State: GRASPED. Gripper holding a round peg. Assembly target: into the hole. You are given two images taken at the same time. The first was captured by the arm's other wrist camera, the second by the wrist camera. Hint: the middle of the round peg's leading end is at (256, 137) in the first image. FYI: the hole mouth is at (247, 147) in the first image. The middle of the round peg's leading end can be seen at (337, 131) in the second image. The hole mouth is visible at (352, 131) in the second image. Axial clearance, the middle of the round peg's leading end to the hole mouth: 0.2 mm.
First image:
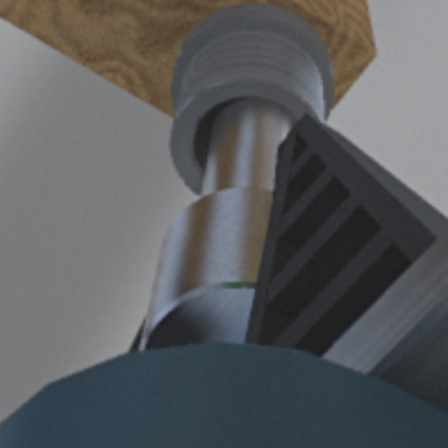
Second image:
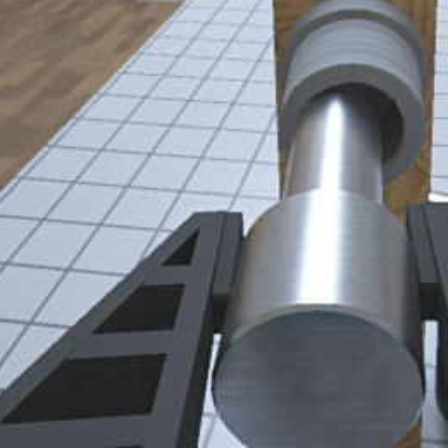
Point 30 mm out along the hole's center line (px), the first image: (237, 270)
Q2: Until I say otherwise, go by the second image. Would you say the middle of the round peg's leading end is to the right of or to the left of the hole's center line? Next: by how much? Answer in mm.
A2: Left, 2.4 mm
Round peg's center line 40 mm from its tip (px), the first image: (243, 312)
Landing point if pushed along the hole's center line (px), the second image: (337, 130)
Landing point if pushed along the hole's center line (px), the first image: (256, 137)
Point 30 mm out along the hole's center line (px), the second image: (347, 261)
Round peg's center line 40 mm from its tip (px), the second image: (323, 326)
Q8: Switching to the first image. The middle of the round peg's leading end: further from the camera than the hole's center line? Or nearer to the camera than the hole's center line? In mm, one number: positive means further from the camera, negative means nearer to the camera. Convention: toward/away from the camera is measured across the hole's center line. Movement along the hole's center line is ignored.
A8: -2.1
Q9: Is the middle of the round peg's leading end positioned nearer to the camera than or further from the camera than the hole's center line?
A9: Nearer
